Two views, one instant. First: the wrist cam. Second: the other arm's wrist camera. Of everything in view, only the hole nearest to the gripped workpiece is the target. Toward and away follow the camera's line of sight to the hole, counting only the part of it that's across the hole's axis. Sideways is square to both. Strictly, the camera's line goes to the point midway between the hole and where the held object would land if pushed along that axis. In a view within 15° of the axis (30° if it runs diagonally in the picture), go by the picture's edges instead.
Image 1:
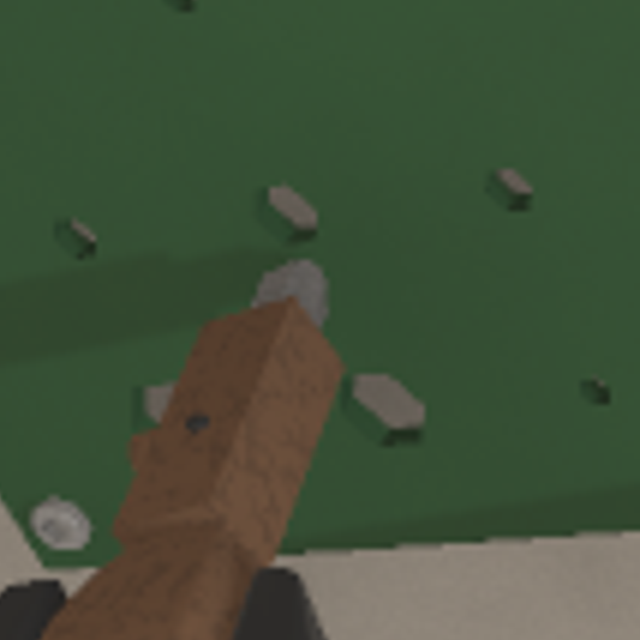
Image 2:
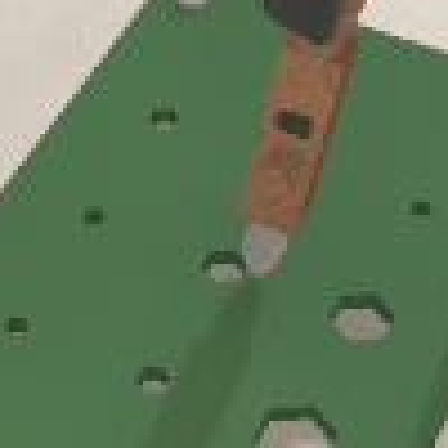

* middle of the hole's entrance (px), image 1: (285, 215)
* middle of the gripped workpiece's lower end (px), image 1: (305, 270)
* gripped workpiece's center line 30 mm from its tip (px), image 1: (199, 531)
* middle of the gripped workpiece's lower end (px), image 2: (257, 269)
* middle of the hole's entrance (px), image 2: (224, 265)
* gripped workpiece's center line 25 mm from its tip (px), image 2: (306, 96)
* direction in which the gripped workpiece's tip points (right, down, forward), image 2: [-0.18, 0.65, 0.74]
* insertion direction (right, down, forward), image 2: [0.00, 0.55, 0.83]
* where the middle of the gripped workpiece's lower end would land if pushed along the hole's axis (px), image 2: (257, 275)
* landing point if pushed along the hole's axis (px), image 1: (312, 262)

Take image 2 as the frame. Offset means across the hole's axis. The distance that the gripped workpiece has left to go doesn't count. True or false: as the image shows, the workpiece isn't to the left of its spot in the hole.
True

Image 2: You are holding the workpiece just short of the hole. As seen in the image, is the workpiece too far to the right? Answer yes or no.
Yes

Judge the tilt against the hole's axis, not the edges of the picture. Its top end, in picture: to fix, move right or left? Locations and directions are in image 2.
left

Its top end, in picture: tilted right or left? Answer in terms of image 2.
right

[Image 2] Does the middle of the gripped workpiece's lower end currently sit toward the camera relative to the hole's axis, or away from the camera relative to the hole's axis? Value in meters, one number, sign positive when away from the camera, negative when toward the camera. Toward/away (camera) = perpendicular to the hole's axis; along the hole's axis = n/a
-0.0014

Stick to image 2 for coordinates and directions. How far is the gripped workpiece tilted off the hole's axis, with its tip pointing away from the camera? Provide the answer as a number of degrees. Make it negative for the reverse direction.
-8.1
